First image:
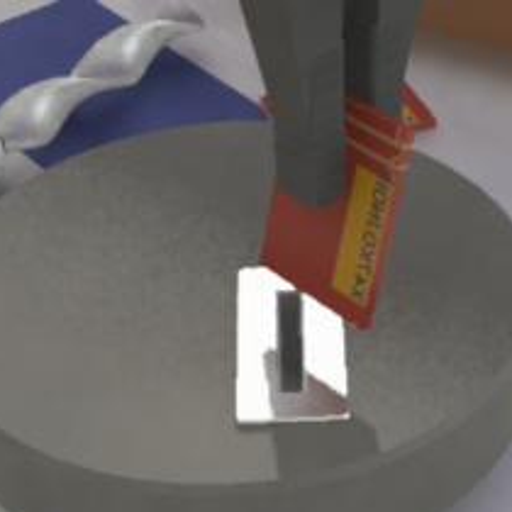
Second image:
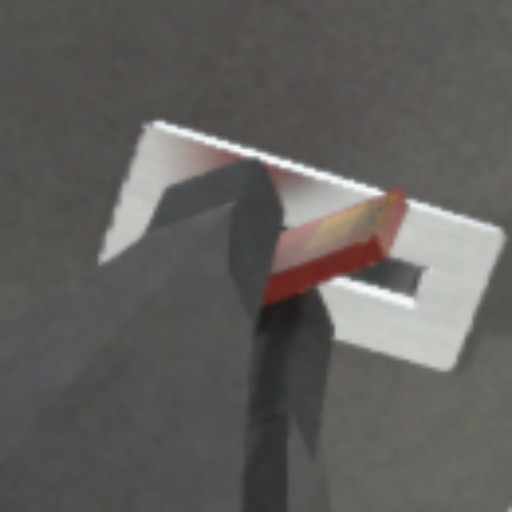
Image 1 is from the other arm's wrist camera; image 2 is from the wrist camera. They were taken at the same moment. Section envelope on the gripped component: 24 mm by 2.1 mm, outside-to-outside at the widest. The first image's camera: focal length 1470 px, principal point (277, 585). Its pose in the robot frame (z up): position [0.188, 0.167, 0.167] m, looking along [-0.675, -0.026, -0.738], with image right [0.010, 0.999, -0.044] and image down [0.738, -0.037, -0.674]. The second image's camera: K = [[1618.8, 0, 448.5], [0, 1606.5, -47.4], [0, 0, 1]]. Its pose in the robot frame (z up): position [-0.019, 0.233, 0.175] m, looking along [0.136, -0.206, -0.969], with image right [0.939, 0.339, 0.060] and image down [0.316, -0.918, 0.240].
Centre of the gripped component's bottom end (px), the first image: (312, 296)
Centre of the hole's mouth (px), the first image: (290, 338)
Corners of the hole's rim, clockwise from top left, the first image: (278, 291), (300, 290), (303, 389), (280, 390)
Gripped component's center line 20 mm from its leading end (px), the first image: (337, 176)
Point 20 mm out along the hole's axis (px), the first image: (285, 232)
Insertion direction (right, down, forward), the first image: [0.04, 0.67, 0.74]
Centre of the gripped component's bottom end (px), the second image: (292, 238)
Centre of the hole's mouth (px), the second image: (303, 251)
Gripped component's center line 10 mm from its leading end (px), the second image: (279, 255)
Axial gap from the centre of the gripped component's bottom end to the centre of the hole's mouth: 6 mm
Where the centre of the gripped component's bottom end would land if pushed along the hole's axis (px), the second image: (294, 213)
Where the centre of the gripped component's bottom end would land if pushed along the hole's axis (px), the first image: (313, 329)

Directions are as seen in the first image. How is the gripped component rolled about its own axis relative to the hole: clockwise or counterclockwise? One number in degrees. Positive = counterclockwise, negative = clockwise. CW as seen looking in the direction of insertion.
41

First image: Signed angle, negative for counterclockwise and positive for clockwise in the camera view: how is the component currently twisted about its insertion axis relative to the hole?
-41°

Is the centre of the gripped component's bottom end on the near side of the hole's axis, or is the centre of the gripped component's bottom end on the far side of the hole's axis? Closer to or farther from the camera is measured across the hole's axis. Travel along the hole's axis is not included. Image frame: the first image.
Far side

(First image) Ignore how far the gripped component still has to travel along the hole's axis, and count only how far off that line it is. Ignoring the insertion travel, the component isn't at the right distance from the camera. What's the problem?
It's too far from the camera.

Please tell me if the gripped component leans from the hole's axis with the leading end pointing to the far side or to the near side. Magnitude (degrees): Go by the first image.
10° to the near side

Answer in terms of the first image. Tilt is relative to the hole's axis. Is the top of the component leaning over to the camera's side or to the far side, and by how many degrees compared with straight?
To the far side, 10 degrees.
